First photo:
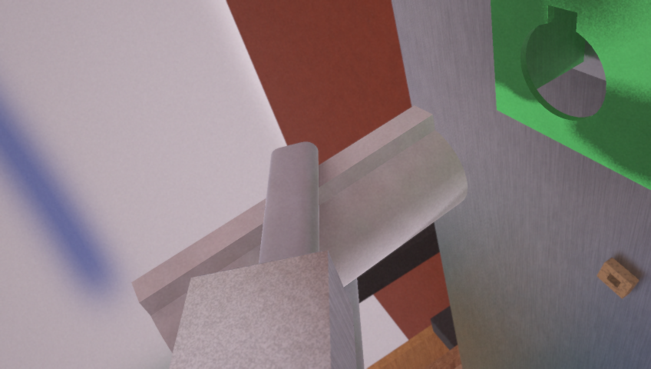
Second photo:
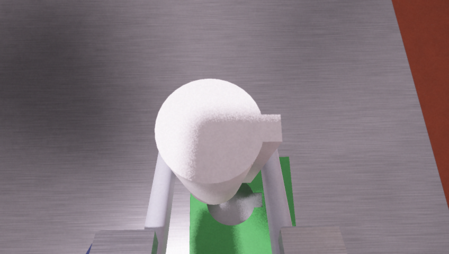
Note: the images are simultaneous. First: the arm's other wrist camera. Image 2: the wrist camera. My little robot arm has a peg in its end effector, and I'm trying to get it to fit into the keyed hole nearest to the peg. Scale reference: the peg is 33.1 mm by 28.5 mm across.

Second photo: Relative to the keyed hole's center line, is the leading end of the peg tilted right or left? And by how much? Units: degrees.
Left, 1°

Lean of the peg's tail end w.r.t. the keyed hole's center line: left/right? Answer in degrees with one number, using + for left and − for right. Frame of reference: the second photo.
-1

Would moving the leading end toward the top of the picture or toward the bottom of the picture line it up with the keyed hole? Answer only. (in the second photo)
Down

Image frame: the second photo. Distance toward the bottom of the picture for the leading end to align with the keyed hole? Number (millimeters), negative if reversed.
+5
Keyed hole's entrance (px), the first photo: (559,73)
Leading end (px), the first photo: (431,162)
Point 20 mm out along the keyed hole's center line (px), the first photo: (506,105)
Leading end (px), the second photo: (213,176)
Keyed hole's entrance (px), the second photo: (230,200)
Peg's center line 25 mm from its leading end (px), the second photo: (212,167)
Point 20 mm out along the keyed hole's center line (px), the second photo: (231,194)
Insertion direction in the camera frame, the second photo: [0.00, 0.38, 0.92]
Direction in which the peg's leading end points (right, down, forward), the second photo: [-0.02, 0.29, 0.96]
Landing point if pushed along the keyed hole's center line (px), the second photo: (215,192)
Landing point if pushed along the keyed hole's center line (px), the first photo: (545,95)

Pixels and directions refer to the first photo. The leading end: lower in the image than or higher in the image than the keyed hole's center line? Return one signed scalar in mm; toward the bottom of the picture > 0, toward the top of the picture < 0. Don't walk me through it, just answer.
+3

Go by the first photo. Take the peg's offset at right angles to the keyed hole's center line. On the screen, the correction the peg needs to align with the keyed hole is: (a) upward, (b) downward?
(a) upward

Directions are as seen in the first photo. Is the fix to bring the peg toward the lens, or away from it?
Toward the lens, 10 mm.

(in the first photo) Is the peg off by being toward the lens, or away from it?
Away from the lens, 10 mm.
